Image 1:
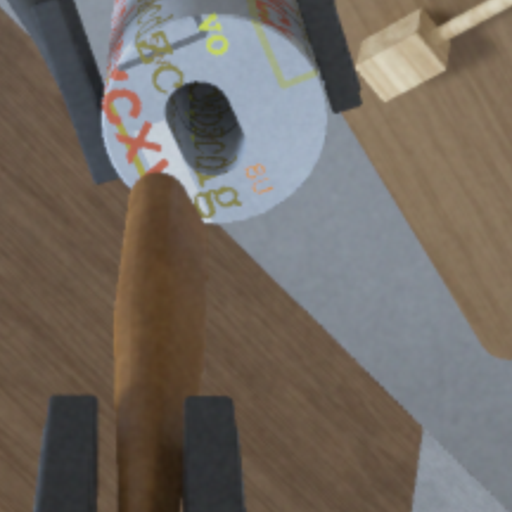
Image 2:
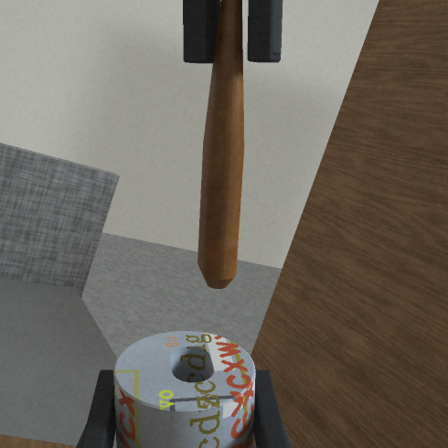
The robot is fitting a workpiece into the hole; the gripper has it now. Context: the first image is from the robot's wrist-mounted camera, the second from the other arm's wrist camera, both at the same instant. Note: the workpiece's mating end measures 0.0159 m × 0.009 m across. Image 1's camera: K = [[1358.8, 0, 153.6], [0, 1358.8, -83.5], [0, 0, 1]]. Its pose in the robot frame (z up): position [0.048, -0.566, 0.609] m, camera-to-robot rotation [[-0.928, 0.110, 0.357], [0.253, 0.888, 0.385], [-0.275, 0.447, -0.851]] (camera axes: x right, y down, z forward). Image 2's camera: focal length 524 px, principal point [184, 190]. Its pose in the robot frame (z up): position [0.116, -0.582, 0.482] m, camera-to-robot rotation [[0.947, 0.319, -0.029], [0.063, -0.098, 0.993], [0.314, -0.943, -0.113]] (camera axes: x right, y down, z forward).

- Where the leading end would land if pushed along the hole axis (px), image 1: [169, 136]
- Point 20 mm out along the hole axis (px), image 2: [191, 298]
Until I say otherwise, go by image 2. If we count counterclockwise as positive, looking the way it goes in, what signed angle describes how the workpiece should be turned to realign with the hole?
-4°
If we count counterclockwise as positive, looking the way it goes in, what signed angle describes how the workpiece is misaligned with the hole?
4°
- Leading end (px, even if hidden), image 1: [169, 203]
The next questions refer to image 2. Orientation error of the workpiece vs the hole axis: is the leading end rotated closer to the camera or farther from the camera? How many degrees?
Closer, 1°
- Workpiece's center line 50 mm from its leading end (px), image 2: [225, 96]
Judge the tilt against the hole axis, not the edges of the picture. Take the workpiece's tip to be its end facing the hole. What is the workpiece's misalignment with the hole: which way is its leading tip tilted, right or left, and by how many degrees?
Left, 3 degrees
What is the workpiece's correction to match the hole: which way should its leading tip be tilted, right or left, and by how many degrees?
Right, 3 degrees
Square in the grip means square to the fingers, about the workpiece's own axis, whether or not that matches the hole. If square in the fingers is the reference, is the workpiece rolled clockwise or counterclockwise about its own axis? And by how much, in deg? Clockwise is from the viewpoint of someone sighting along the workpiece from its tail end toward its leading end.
Counterclockwise, 28°
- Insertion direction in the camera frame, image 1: [0.01, -0.27, 0.96]
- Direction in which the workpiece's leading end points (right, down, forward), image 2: [-0.04, 0.97, 0.22]
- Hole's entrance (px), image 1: [205, 128]
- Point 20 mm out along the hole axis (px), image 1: [209, 180]
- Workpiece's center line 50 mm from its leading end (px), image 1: [155, 400]
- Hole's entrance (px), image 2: [191, 363]
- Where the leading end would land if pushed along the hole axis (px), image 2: [214, 364]
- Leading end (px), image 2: [215, 281]
